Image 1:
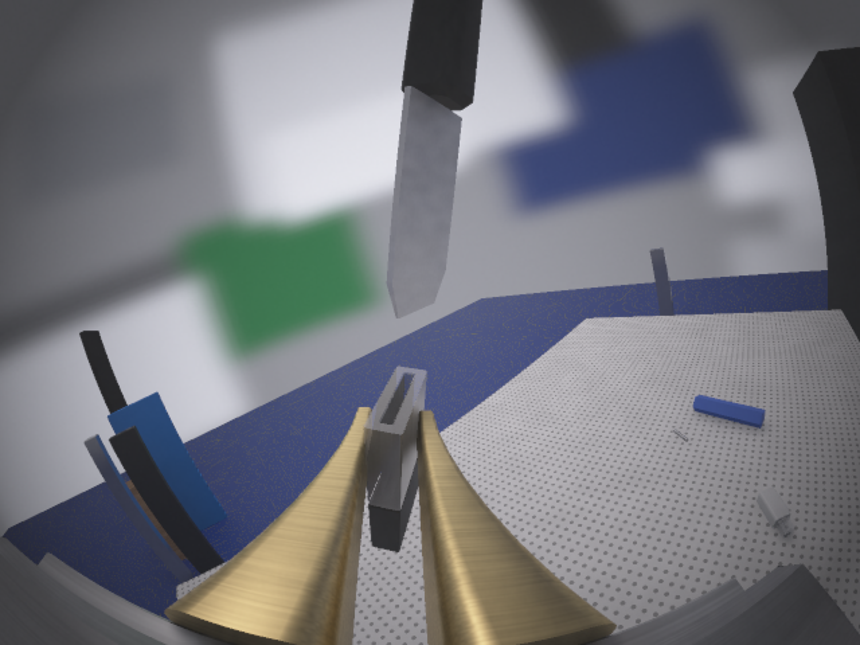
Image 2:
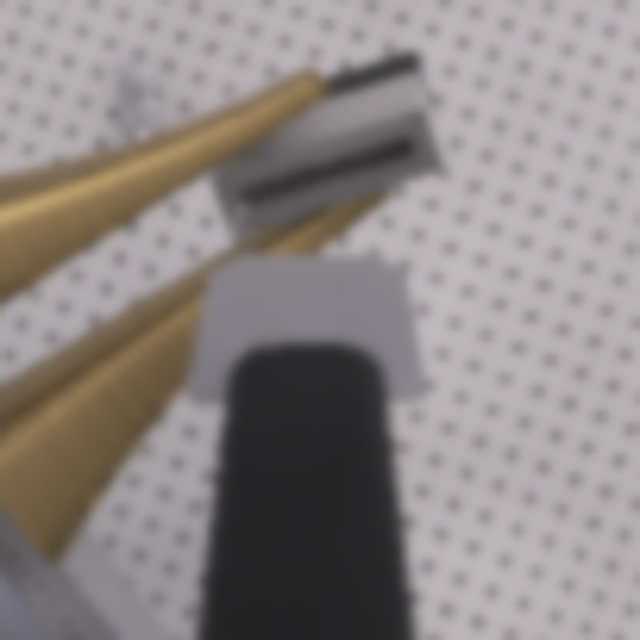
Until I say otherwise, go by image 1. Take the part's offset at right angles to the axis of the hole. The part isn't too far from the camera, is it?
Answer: No, it isn't.
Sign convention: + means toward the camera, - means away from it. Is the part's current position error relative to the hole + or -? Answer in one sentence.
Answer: The error is +.
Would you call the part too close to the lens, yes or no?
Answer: Yes
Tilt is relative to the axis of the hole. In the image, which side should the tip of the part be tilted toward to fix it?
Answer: Right
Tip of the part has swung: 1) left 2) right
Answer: 1
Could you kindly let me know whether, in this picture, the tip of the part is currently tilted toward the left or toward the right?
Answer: The tip is tilted toward the left.
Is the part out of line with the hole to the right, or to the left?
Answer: right
